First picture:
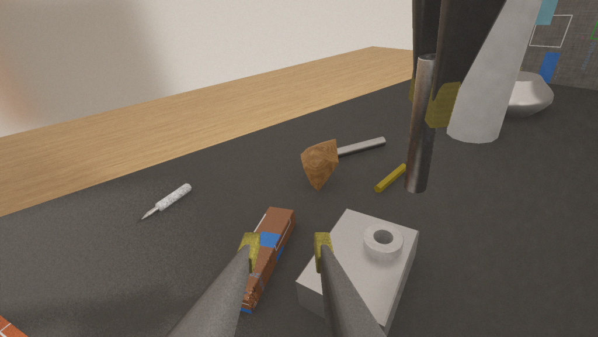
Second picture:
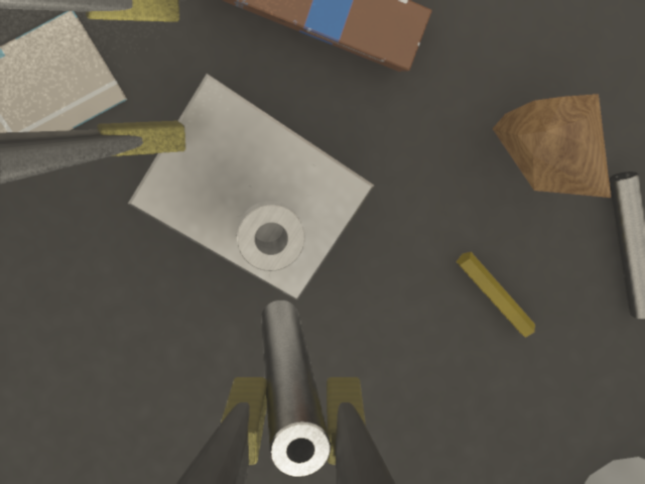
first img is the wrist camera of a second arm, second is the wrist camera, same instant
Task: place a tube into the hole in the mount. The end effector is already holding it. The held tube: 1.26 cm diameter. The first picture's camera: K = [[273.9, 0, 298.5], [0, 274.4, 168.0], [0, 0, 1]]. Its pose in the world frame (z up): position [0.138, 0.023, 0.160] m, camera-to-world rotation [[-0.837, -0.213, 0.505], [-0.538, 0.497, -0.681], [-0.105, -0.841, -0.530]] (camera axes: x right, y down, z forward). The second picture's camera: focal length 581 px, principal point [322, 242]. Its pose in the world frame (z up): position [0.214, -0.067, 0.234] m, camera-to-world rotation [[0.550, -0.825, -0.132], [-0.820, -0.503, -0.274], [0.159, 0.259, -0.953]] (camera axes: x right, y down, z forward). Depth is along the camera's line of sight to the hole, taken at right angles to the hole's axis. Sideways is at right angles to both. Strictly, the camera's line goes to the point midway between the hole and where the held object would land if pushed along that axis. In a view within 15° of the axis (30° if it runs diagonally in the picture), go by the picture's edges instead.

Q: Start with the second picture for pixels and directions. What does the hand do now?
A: Move the tube 4.1 mm right and 15.8 mm closer to the camera. Then slide it straight in.
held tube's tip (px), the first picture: [414, 186]
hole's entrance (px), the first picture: [383, 236]
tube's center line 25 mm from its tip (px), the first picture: [419, 150]
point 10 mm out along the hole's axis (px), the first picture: [384, 226]
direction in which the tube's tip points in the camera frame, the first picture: [0.12, 0.82, 0.56]
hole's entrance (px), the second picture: [271, 238]
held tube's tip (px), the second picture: [280, 318]
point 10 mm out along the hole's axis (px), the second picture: [273, 245]
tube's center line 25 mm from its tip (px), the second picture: [285, 350]
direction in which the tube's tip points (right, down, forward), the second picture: [-0.13, -0.24, 0.96]
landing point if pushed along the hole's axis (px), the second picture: [270, 278]
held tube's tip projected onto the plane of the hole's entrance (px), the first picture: [407, 235]

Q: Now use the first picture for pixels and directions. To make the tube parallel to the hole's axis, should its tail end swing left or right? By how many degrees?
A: 0°
